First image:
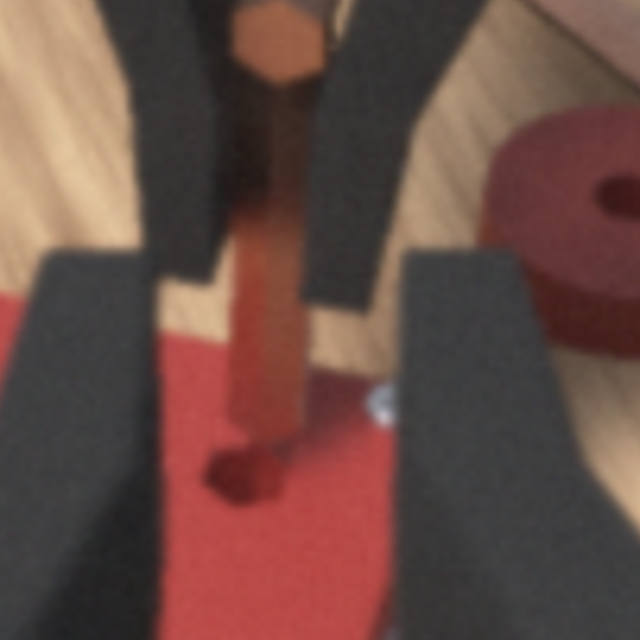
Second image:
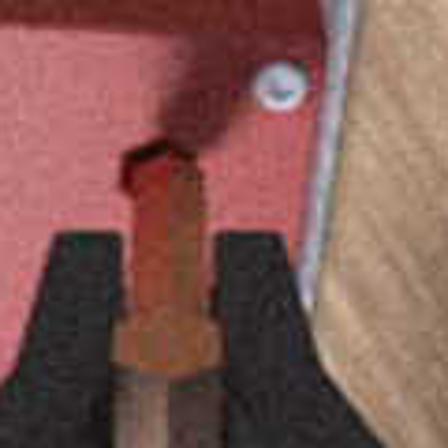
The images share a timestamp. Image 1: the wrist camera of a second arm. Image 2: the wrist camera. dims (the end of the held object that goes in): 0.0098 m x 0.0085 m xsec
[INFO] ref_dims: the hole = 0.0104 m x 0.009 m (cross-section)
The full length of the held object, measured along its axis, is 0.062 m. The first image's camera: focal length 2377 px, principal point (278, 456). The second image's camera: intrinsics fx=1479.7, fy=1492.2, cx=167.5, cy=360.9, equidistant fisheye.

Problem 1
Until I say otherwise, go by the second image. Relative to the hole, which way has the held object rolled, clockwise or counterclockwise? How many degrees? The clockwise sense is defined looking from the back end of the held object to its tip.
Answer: 4° counterclockwise

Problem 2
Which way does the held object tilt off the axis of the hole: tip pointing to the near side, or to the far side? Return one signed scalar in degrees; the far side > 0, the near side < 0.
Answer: 0

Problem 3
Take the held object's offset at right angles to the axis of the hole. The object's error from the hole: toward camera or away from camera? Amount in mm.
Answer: Toward camera, 2.8 mm.

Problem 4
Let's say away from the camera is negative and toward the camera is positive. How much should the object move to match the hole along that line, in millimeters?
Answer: -2.8 mm

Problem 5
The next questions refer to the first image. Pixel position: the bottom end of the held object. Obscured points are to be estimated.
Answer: (266, 415)

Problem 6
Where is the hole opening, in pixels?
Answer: (247, 471)

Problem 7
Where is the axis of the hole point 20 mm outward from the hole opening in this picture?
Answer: (252, 350)

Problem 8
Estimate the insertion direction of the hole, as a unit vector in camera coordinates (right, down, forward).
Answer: [-0.04, 0.66, 0.75]

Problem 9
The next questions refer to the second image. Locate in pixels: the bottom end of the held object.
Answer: (169, 185)

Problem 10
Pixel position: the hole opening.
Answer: (158, 174)

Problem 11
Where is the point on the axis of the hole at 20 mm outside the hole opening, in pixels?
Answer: (156, 265)

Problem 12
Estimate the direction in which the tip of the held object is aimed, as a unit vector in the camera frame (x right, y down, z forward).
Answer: [0.00, -0.62, 0.79]

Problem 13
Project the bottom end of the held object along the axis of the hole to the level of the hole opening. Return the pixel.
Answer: (169, 155)

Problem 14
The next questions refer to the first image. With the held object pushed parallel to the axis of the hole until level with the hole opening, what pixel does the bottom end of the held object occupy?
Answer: (264, 456)
